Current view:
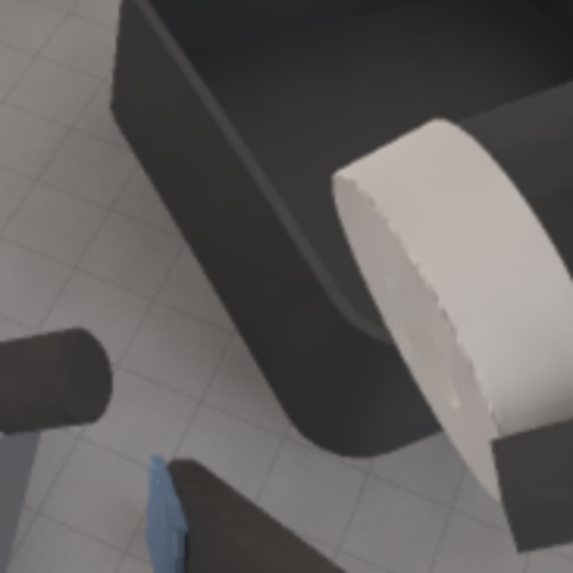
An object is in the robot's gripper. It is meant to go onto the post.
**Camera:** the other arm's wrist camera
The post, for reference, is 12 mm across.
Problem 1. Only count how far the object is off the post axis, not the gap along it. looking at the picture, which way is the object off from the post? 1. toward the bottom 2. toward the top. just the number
1

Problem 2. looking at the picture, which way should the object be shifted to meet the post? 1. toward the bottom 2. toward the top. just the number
2

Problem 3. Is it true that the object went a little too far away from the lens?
Yes

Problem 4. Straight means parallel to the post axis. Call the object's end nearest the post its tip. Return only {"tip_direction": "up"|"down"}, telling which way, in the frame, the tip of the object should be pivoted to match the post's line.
{"tip_direction": "up"}

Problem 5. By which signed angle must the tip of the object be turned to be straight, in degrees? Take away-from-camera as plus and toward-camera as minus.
+25°

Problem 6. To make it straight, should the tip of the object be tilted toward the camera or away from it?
The tip should be tilted 25° away from the camera.
